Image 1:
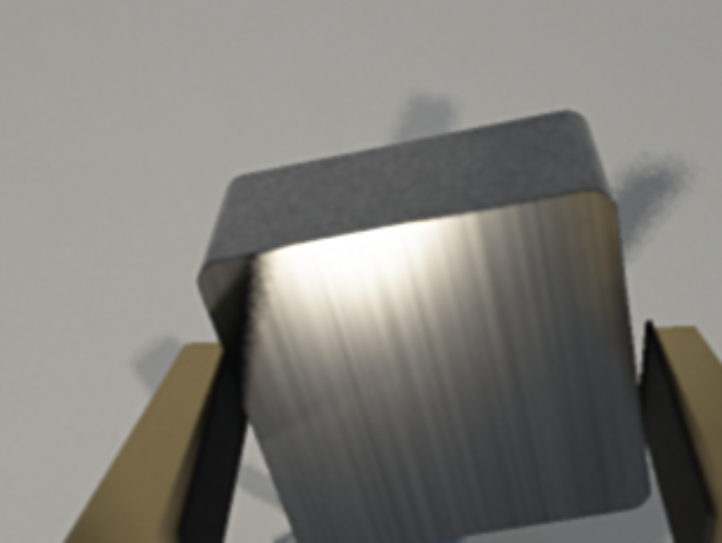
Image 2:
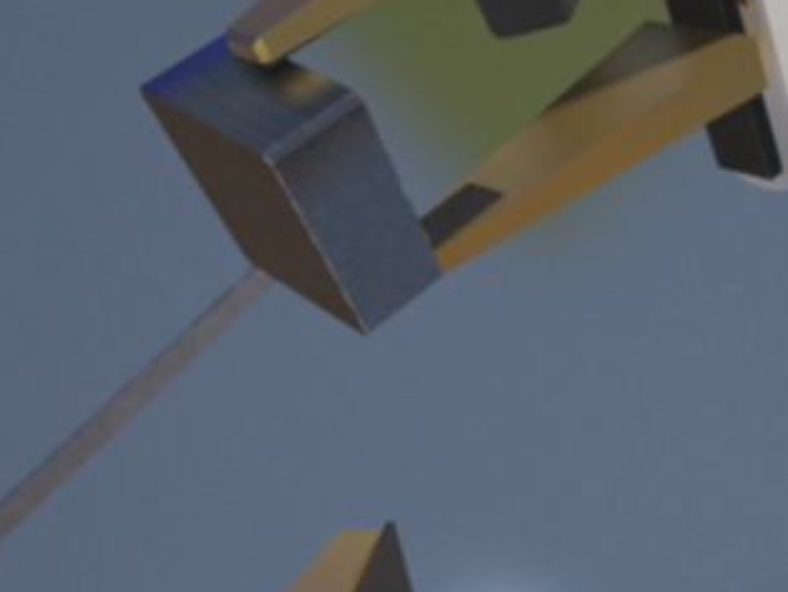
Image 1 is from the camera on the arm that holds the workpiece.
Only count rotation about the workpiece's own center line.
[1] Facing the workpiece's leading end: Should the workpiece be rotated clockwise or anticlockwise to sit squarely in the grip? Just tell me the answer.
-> Anticlockwise
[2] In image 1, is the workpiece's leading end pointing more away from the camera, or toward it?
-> Away
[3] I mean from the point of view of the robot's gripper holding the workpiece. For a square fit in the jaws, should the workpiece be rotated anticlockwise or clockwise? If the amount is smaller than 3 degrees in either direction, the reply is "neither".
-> Clockwise
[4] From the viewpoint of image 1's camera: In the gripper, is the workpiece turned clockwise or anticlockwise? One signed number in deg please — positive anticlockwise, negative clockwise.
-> 10
